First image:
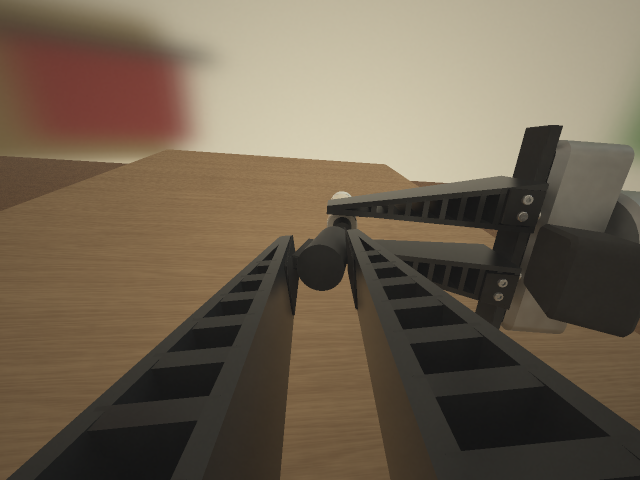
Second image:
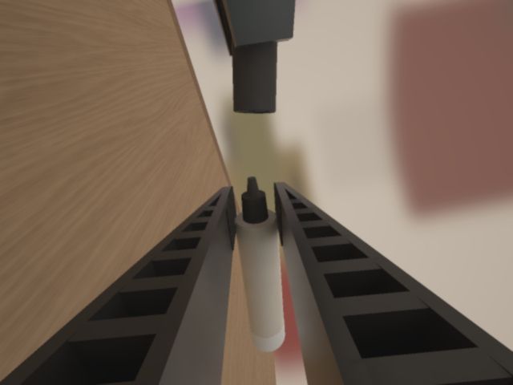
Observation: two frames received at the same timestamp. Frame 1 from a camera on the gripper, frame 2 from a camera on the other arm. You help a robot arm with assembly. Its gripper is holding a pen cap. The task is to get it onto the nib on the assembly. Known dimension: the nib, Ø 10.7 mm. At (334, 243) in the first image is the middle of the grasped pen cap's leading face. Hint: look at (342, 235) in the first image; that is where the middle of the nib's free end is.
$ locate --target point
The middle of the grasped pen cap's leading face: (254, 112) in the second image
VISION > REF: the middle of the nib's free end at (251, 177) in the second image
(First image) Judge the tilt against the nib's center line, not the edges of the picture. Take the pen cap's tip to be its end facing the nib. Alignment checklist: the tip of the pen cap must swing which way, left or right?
left
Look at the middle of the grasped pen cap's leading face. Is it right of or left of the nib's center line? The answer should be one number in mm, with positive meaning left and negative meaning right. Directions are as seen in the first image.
3.6
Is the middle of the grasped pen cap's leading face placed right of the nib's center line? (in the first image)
No
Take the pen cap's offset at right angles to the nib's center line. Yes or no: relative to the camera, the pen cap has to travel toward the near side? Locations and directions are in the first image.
No
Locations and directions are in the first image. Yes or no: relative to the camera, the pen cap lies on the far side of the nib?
No
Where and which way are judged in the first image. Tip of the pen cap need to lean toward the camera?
Yes
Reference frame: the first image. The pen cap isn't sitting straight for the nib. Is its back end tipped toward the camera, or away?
Toward
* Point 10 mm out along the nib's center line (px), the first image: (342, 241)
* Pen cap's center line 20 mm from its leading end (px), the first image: (326, 256)
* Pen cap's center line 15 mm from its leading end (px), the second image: (254, 65)
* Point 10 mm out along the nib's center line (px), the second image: (248, 152)
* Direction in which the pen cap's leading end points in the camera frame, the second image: [-0.01, 0.96, 0.27]
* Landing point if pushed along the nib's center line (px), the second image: (260, 174)
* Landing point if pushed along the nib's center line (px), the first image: (335, 228)
